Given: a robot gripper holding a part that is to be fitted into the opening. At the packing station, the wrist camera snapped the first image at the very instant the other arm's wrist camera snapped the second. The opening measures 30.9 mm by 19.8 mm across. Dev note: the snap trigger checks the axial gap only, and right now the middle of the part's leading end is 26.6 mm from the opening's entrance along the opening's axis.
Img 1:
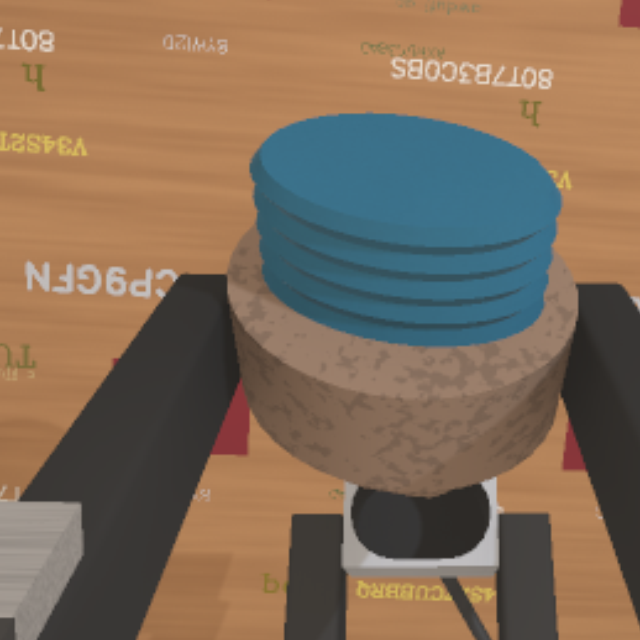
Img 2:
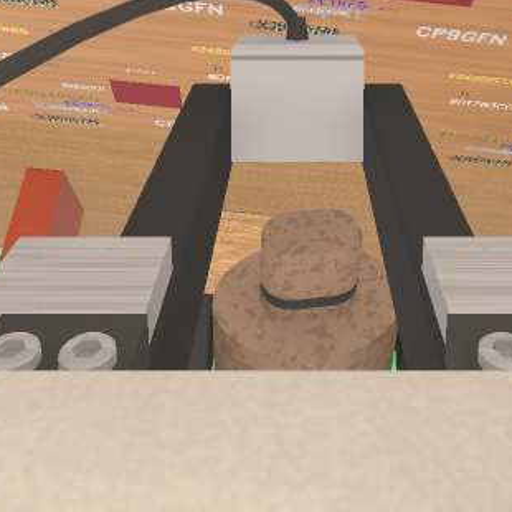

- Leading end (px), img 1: (397, 452)
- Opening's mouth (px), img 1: (420, 511)
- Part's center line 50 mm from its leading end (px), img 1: (401, 294)
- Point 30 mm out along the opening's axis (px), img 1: (418, 490)
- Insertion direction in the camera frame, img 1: [0.01, 0.43, 0.90]
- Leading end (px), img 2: (312, 230)
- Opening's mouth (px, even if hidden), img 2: (297, 149)
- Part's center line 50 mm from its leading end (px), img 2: (304, 350)
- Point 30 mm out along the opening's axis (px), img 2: (297, 254)
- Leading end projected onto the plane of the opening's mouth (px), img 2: (312, 141)
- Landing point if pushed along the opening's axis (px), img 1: (401, 474)

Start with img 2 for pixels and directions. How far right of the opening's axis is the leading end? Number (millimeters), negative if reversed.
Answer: 4.2

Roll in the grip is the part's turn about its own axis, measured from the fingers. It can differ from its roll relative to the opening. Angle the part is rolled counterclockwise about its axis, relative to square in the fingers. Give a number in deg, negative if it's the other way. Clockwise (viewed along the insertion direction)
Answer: -9.9

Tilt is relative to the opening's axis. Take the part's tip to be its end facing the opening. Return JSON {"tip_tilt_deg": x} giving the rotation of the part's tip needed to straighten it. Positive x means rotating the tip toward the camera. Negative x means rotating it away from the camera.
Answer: {"tip_tilt_deg": -19.9}

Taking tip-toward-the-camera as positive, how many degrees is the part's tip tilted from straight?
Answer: 19.9 degrees

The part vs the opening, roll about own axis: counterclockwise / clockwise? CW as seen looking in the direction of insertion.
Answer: Clockwise

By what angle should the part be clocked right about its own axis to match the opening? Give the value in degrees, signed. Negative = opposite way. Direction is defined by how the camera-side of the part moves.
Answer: -10.6

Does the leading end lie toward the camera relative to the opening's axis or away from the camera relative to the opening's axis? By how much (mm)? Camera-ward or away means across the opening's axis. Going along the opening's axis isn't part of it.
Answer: Away, 7.9 mm

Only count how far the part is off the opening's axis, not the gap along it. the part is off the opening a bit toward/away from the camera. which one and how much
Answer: away, 7.9 mm

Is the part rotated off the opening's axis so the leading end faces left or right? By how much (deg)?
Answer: Right, 2.5°

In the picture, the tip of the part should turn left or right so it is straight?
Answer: left

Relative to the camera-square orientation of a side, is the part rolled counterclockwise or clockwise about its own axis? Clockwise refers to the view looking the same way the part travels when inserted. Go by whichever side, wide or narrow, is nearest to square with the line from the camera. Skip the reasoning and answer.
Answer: Clockwise

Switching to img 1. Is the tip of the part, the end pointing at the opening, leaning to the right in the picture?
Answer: No

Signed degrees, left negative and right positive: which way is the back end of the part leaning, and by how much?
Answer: +2.2°
